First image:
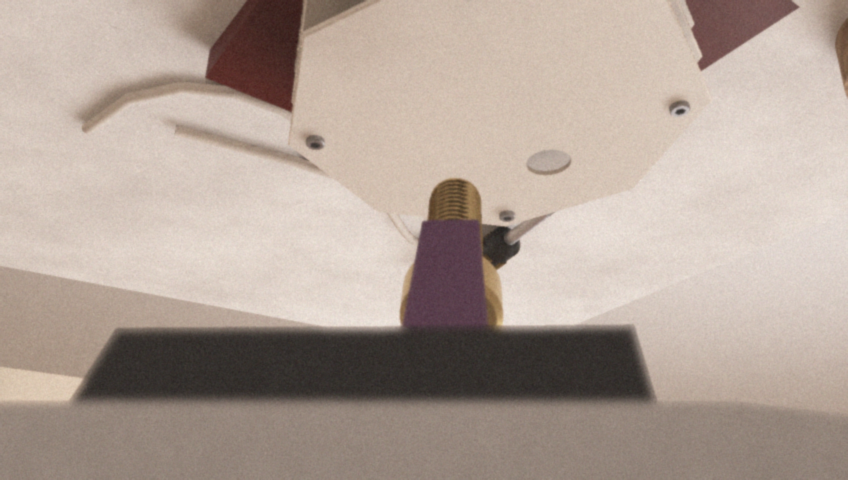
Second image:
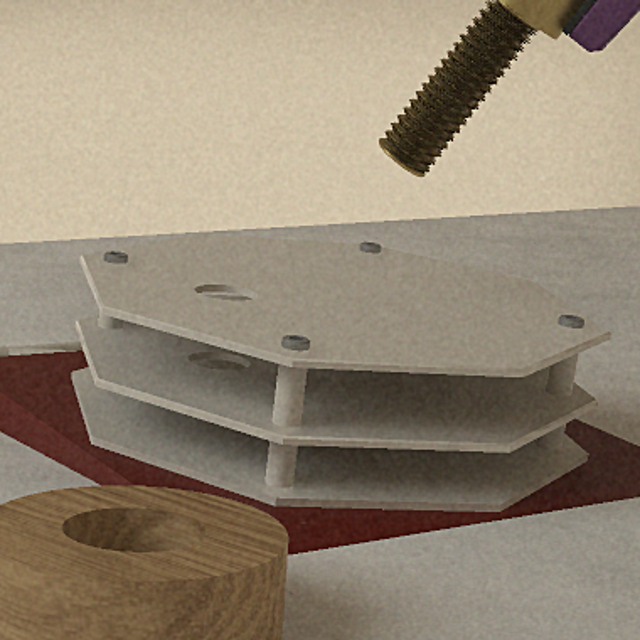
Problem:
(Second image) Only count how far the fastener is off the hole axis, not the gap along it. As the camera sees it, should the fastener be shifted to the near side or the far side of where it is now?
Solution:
the near side
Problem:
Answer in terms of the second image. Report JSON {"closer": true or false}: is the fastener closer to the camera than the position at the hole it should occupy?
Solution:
{"closer": false}
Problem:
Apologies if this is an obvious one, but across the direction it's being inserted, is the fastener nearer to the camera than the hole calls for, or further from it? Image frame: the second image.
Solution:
further
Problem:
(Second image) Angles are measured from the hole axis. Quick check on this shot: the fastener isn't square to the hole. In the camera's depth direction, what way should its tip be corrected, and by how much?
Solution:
Toward the camera, 6°
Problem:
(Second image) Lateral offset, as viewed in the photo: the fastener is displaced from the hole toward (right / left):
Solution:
Right
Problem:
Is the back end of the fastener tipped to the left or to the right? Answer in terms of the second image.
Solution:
right
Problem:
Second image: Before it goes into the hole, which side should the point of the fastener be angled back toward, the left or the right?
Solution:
It should be angled back toward the right.
